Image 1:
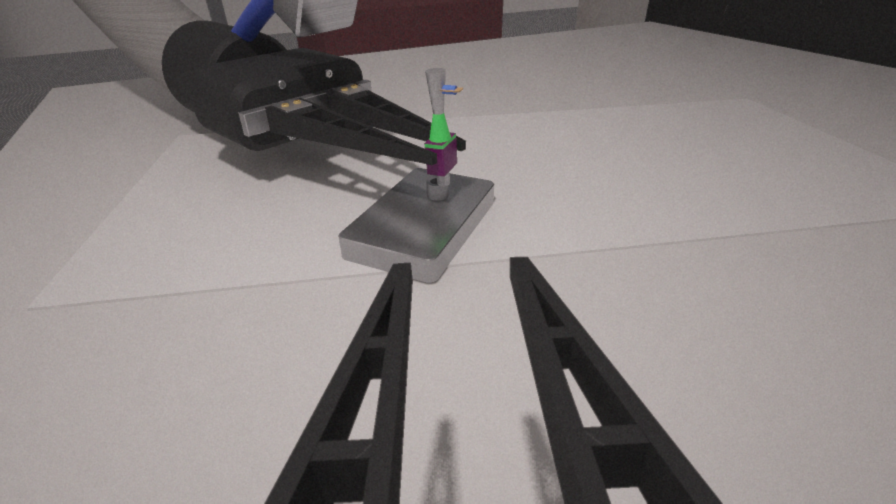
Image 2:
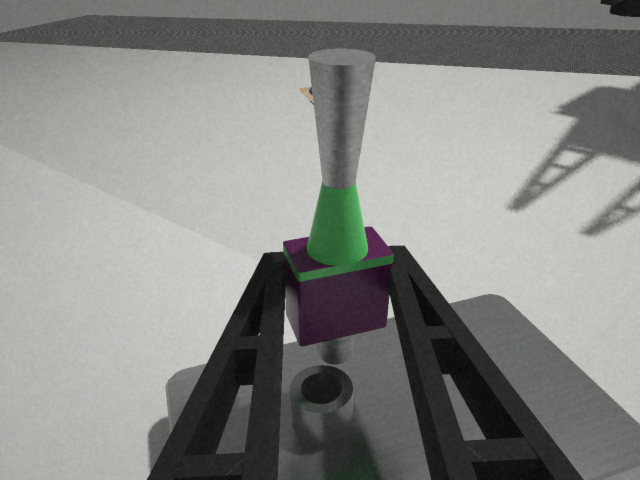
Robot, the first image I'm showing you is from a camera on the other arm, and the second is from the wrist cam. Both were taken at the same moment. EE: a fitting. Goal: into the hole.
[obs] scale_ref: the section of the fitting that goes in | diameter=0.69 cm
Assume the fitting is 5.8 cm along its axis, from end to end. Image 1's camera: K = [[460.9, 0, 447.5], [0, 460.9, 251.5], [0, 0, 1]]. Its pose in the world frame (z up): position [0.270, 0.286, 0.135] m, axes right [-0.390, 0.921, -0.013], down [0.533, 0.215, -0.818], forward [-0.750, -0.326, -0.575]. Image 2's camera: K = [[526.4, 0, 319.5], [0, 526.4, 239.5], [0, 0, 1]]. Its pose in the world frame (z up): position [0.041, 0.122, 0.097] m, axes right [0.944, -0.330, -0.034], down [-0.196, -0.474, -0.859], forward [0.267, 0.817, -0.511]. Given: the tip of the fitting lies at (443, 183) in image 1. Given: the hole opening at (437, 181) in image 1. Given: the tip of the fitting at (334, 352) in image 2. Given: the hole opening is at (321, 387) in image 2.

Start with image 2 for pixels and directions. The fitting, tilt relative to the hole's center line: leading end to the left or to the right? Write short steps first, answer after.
Leading end at (334, 352)
50 mm back along its center line: (340, 108)
If it were straight, that would be at (328, 105)
The difference has a component of 11.9 px to the right
At about 6.65 px/mm, that's 11.9 / 6.65 = 1.8 mm
Its tail end leans asin(1.8 / 50) = 2° that way, so its leading end points to the left
Final answer: left
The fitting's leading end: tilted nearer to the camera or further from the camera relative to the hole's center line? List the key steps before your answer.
Leading end at (334, 352)
50 mm back along its center line: (340, 108)
If it were straight, that would be at (328, 105)
The difference has a component of 3.3 px nearer to the camera
At about 1.97 px/mm, that's 3.3 / 1.97 = 1.7 mm
Its tail end leans asin(1.7 / 50) = 2° that way, so its leading end points further from the camera
Final answer: further
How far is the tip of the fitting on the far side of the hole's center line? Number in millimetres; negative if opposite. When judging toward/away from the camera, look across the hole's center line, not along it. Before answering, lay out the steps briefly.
Image 2: leading end at (334, 352), hole at (321, 387)
Image 1: leading end at (443, 183), hole at (437, 181)
Let g be the gap along the axis, d the offset away from image 2's camera, and s the offset to the right in image 2
s ≈ 2.9 mm
In image 2 it looks 6.7 mm out along the axis: 0.69 g + 0.72 d - 0.01 s = 6.7
In image 1 it looks -1.3 mm out along the axis: 0.9 g - 0.3 d - 0.32 s = -1.3
Solving: g = 2.0 mm, d = 7.4 mm
Final answer: 7.4
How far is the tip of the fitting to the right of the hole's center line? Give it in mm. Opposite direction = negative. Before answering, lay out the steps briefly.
Leading end at (334, 352), hole at (321, 387)
Gap along the axis ≈ 2.1 mm
Pushed straight in, it lands at (335, 360)
Its miss has a component of 14.7 px to the right
Scale that way ≈ 5.09 px/mm
Offset = 14.7 / 5.09 = 2.9 mm
Final answer: 2.9
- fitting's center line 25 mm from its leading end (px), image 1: (440, 138)
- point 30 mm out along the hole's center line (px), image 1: (435, 127)
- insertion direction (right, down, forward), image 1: [0.01, 0.82, 0.57]
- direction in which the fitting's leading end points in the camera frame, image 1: [0.06, 0.81, 0.58]
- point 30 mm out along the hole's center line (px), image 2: (315, 254)
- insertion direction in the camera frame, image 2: [0.03, 0.86, 0.51]
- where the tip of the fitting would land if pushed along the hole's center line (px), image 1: (443, 187)
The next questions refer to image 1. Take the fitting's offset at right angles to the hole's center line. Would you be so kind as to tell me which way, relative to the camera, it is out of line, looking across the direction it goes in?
Toward the camera
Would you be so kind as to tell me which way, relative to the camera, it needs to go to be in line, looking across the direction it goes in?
Away from the camera
